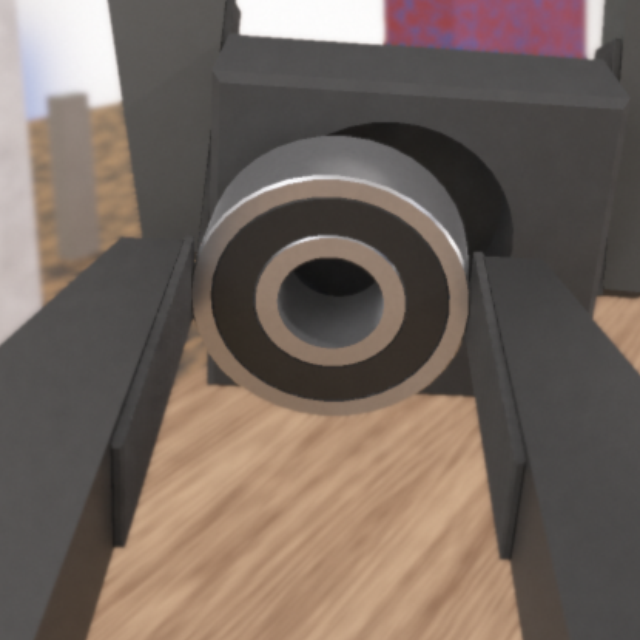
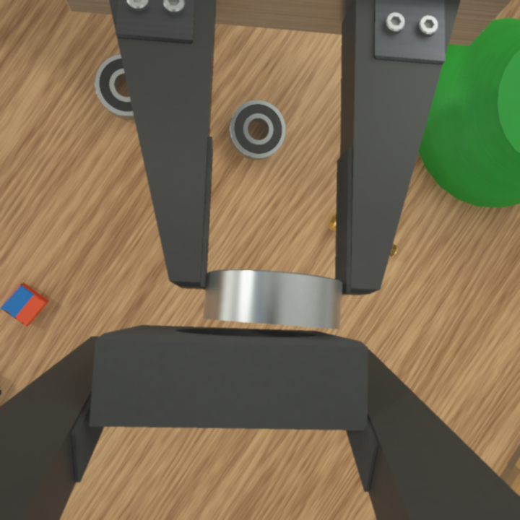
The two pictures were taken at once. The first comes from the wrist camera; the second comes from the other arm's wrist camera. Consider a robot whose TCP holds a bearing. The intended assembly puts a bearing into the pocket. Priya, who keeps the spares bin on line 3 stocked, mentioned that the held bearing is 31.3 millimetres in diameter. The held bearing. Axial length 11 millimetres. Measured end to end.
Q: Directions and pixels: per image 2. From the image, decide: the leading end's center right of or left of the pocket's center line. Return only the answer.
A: right

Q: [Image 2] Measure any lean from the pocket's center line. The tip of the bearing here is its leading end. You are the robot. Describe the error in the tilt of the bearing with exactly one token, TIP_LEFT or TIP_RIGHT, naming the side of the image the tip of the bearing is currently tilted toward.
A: TIP_LEFT

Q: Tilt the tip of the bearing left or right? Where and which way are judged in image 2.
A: Right

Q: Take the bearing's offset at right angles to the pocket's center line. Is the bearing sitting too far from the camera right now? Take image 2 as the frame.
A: Yes

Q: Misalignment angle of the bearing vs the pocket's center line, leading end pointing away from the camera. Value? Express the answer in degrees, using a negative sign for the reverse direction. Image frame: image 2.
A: -2

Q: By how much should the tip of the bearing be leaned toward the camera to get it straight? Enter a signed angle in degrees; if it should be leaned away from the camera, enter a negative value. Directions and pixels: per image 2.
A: -2°
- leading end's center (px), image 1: (337, 254)
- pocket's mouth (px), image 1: (385, 241)
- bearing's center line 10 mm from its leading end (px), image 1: (330, 300)
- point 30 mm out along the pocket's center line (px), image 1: (390, 395)
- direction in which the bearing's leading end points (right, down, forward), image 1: [0.00, -0.36, 0.93]
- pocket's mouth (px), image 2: (245, 332)
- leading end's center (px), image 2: (271, 324)
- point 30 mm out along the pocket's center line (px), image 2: (250, 202)
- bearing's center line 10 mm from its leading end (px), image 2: (274, 280)
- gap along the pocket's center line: 2.0 mm
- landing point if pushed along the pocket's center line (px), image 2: (270, 332)
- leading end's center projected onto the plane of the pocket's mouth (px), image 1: (338, 246)

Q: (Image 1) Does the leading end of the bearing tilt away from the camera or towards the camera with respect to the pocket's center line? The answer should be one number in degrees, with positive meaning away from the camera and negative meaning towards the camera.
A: -1
